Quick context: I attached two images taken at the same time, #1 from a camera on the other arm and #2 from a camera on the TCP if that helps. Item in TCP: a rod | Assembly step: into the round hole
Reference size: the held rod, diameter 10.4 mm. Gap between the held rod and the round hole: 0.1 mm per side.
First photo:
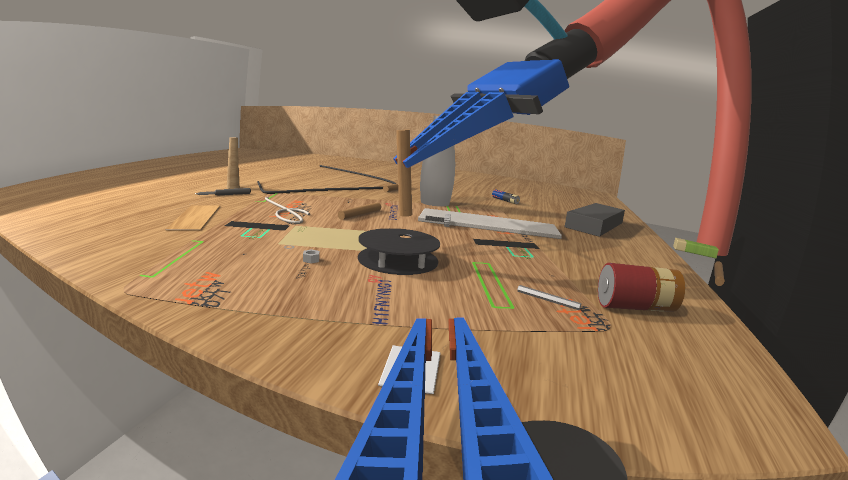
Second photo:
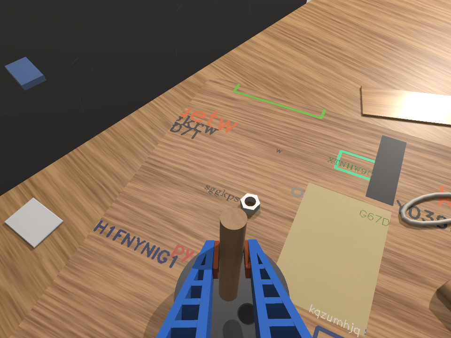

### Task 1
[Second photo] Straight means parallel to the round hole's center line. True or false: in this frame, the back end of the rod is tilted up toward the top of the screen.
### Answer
True

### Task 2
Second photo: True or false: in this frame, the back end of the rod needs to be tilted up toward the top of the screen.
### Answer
False

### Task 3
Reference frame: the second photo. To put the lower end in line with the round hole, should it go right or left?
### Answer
right

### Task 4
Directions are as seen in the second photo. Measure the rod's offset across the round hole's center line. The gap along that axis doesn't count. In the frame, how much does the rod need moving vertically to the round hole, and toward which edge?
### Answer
6.3 mm, toward the bottom edge

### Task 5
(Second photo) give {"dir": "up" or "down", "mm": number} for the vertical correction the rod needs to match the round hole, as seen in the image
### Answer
{"dir": "down", "mm": 6.3}
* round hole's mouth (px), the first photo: [405, 235]
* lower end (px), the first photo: [405, 214]
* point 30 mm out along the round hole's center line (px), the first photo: [408, 201]
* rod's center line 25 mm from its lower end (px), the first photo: [404, 184]
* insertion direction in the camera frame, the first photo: [-0.10, 0.96, 0.28]
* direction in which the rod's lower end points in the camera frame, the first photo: [0.02, 0.95, 0.30]
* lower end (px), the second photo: [228, 291]
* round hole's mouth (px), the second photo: [247, 313]
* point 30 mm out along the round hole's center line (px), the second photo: [249, 299]
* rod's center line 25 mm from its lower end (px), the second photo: [230, 269]
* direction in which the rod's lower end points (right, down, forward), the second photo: [-0.02, 0.68, 0.74]
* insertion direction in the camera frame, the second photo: [0.01, 0.59, 0.81]
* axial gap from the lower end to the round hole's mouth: 21.2 mm
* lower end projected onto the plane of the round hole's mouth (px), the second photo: [228, 302]
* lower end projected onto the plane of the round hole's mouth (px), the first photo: [403, 240]

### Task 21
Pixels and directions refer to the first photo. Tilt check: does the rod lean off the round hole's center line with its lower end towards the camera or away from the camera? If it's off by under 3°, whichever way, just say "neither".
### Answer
neither

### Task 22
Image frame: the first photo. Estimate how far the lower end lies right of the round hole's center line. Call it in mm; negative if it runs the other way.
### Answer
-0.9
